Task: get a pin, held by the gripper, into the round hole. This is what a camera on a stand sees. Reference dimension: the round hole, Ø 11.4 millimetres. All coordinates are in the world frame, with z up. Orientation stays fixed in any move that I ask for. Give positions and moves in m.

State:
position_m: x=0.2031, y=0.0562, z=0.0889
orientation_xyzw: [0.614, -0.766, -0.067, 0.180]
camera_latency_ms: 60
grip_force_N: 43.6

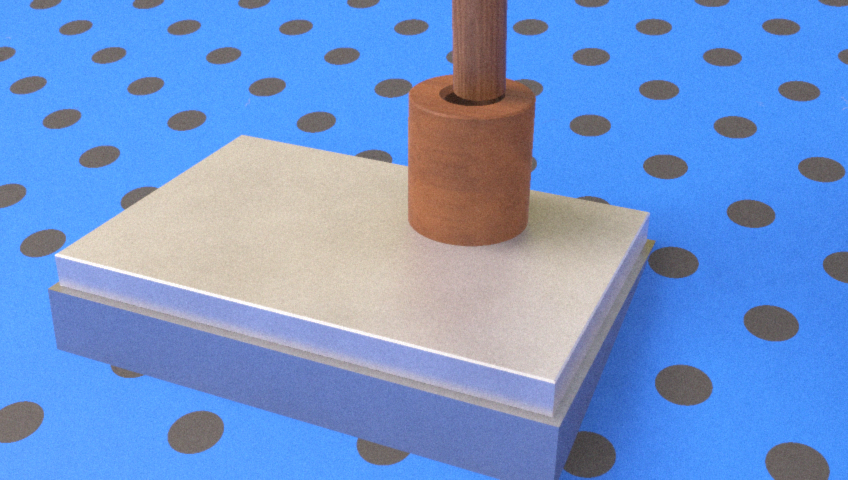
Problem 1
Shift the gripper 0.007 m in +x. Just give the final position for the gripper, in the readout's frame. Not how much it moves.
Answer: x=0.2101, y=0.0562, z=0.0889
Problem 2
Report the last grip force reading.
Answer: 43.6 N
